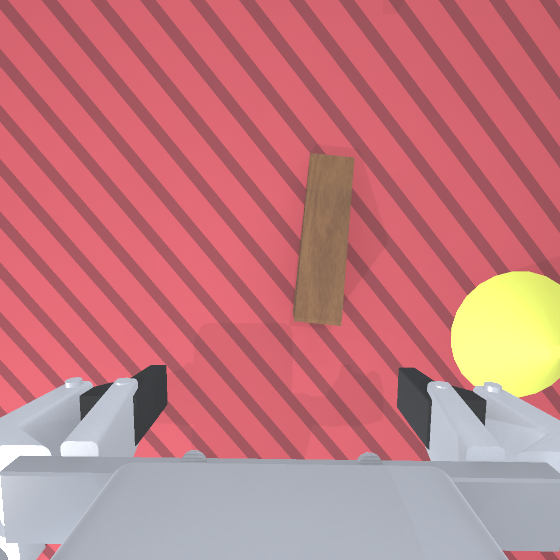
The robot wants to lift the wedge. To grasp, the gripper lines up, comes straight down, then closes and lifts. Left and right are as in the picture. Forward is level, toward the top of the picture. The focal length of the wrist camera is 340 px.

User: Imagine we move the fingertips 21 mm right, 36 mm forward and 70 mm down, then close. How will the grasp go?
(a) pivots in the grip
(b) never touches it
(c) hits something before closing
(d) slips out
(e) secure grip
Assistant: e

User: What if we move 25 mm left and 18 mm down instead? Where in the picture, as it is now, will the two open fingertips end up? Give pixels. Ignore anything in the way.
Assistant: [122, 367] and [323, 369]

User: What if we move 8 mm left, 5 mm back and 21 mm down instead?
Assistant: [165, 375] and [361, 377]
